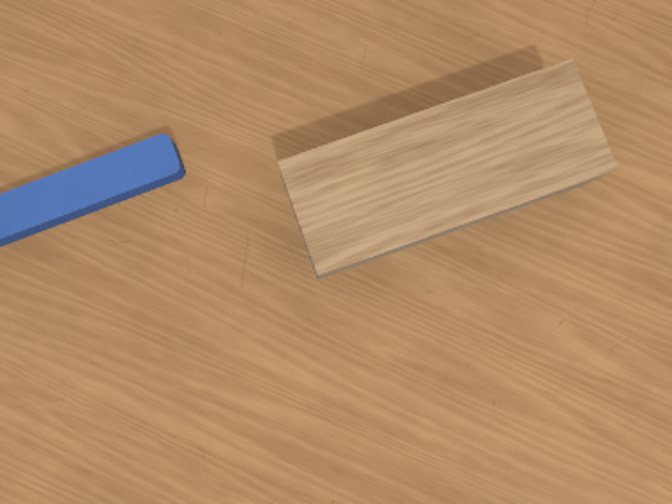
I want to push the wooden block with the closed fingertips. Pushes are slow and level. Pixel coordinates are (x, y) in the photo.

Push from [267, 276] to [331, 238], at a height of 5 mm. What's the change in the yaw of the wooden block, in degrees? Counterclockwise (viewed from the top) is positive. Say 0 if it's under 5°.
0
